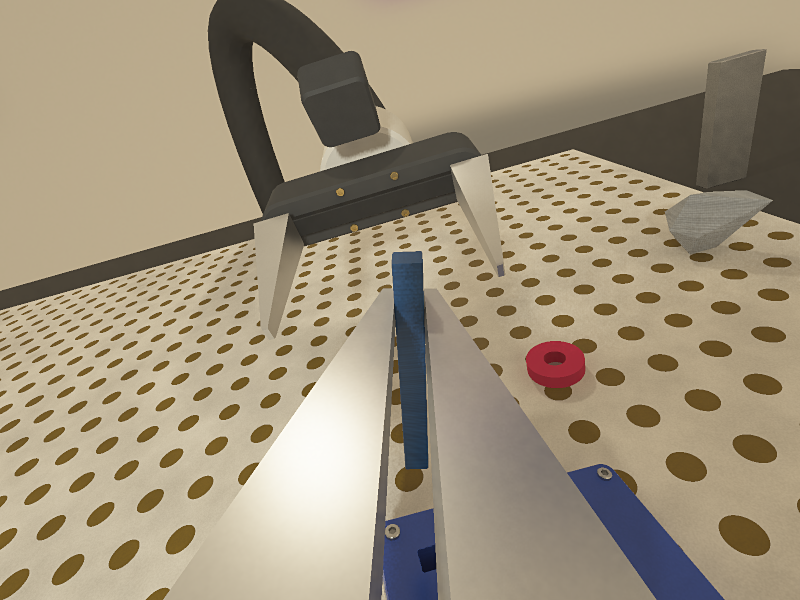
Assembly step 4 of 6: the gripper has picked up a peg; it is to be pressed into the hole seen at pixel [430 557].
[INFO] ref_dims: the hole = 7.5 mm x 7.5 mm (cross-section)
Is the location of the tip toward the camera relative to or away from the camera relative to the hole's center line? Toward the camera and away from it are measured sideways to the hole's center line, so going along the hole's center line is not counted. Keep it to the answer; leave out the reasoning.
away

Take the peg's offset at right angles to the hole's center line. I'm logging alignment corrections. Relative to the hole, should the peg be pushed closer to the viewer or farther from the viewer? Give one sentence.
It should be pushed closer to the viewer.

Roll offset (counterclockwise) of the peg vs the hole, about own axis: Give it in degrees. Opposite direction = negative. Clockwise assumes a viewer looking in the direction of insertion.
-14

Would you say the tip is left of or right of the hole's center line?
left

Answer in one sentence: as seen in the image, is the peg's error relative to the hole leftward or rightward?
Its error is leftward.

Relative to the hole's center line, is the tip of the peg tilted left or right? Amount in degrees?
0°

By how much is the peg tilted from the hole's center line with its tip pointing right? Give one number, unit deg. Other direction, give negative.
0

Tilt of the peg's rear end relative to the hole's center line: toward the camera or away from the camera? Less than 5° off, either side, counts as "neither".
neither

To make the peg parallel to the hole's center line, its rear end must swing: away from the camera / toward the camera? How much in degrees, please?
away, 1°

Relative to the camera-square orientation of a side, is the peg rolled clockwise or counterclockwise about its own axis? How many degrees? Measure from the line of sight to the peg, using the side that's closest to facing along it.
clockwise, 1°
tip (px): x=416, y=459
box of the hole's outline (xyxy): [417, 543, 445, 572]
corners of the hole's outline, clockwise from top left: x=417, y=550, x=438, y=543, x=445, y=566, x=423, y=572
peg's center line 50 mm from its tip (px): x=410, y=323
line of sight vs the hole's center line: 30°
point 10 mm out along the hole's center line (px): x=430, y=539
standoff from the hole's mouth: 34.0 mm
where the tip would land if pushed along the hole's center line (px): x=420, y=528
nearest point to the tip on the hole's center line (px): x=428, y=487
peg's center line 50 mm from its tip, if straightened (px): x=409, y=321
